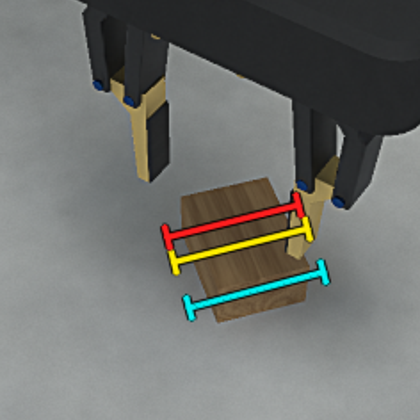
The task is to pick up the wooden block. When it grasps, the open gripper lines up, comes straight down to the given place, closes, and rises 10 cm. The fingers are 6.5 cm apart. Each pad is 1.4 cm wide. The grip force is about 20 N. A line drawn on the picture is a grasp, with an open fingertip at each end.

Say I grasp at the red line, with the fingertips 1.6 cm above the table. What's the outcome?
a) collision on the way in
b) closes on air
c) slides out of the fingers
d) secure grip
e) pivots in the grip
d
